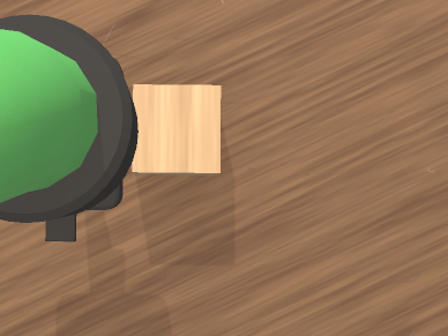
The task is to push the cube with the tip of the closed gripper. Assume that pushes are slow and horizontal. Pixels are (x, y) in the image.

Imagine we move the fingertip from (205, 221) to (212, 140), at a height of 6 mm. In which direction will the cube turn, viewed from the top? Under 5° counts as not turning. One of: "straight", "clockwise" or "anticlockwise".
anticlockwise
